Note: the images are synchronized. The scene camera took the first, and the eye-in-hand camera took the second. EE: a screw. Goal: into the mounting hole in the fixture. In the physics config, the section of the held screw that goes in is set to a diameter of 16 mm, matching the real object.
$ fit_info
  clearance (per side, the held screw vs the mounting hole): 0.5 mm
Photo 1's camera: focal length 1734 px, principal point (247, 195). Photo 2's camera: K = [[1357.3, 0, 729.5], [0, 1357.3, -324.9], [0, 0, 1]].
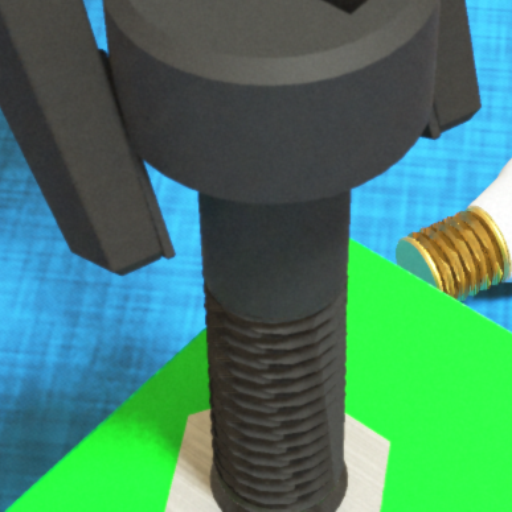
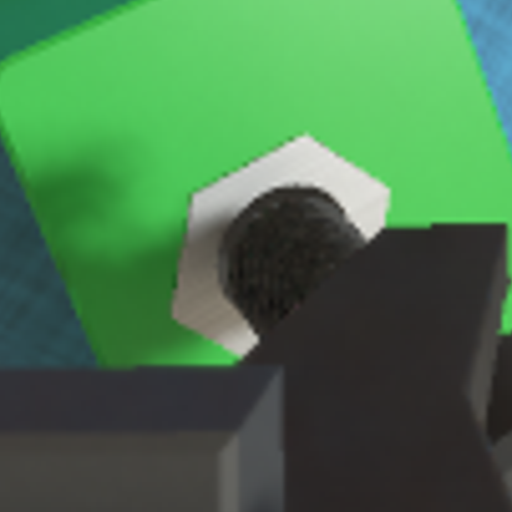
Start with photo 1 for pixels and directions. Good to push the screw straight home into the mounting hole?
Yes. It's lined up and straight, so guide it straight in.
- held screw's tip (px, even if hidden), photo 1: (278, 464)
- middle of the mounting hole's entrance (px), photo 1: (278, 477)
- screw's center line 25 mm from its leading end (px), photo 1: (276, 334)
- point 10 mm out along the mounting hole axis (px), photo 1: (278, 428)
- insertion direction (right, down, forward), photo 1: [0.02, 0.69, 0.72]
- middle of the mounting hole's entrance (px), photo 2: (285, 250)
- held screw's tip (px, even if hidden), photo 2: (290, 258)
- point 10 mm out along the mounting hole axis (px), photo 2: (307, 279)
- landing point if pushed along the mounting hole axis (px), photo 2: (284, 251)
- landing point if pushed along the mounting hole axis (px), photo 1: (278, 476)
